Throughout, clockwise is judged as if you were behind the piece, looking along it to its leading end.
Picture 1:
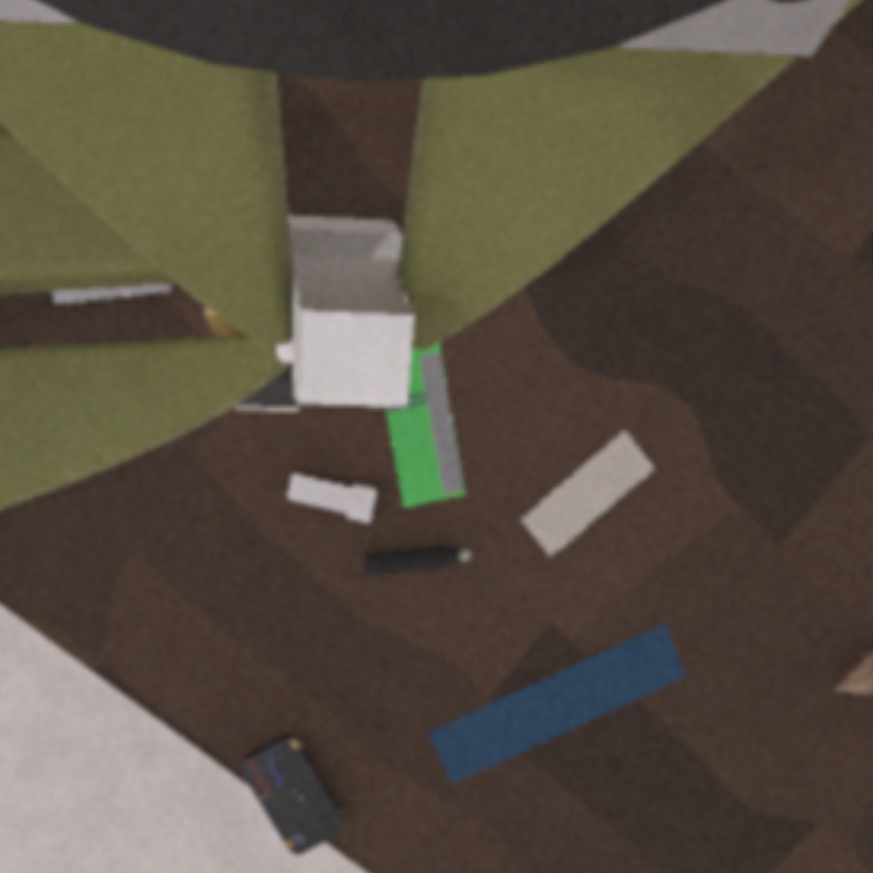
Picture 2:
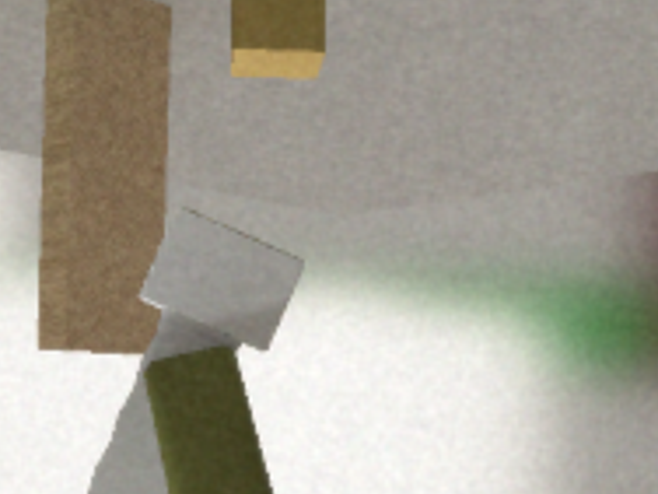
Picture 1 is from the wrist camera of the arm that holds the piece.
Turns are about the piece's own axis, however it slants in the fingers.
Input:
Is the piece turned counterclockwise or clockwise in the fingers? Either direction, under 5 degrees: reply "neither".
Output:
neither
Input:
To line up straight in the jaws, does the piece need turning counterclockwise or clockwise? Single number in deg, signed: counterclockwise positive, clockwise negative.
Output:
1
